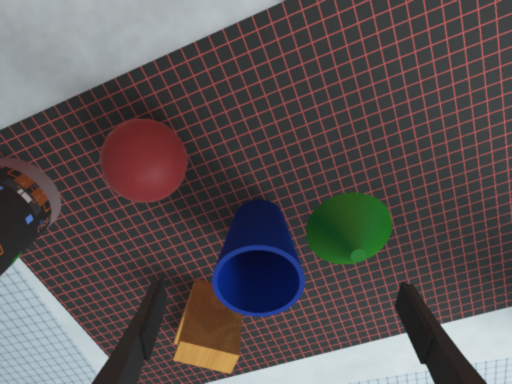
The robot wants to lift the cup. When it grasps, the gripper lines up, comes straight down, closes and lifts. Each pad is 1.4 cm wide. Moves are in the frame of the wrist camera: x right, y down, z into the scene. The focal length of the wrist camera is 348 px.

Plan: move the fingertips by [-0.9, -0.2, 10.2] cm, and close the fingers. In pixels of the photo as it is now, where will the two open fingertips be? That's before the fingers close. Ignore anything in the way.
[190, 246] and [325, 248]

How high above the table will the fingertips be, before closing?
5.0 cm

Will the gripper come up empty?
No
